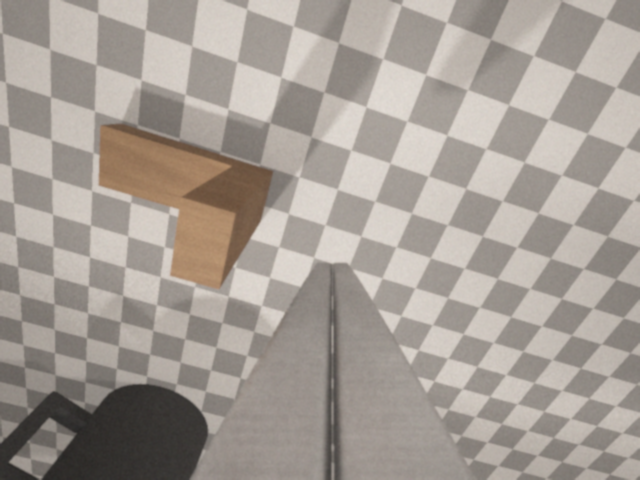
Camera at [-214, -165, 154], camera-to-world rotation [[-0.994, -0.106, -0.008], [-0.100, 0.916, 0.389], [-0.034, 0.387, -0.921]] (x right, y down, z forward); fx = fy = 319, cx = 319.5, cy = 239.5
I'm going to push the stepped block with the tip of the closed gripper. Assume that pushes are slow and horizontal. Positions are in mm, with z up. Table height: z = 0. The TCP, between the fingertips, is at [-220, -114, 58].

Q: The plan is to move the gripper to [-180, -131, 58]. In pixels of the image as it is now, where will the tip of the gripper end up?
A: [214, 209]

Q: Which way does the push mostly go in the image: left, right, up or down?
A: left

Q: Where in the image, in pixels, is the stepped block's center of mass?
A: [203, 193]

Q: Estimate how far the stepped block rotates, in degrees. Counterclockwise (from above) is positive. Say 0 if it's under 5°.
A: 14

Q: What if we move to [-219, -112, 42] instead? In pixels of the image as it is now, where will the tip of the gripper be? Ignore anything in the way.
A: [330, 254]

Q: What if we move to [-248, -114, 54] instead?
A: [412, 272]
